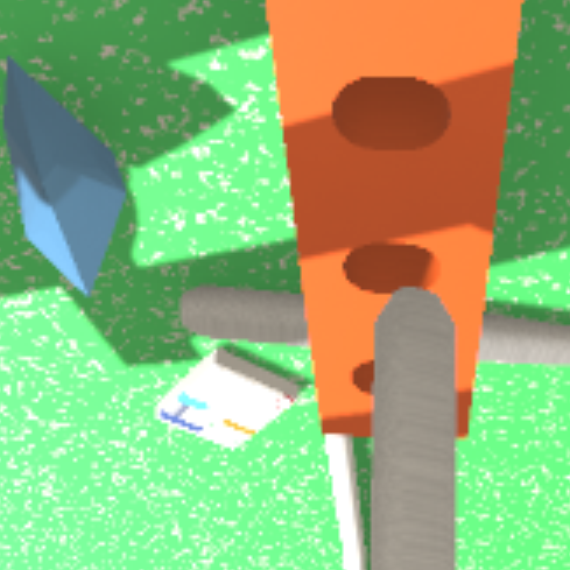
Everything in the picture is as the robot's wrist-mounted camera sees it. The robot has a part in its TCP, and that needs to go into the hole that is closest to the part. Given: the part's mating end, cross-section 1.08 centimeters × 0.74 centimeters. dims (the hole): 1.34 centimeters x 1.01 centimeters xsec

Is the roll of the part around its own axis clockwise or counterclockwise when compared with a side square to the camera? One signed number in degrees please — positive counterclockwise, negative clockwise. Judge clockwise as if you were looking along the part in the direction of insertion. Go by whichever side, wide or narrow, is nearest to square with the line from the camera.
-23

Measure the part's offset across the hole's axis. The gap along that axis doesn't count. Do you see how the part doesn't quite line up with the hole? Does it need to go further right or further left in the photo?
It needs to go further left.

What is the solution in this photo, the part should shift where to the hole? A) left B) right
A

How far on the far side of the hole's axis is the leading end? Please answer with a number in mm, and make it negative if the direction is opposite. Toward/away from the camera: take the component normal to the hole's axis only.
-6

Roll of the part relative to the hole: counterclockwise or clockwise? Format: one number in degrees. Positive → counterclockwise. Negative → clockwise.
-22

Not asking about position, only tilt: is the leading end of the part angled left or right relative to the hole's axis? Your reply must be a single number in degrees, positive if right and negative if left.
-2

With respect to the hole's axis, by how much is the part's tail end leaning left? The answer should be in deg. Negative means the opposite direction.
-2
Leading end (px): [416, 299]
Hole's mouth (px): [391, 269]
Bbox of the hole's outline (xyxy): [343, 243, 440, 294]
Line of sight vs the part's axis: 55°
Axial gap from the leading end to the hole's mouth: 9 mm
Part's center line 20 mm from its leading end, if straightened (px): [409, 441]
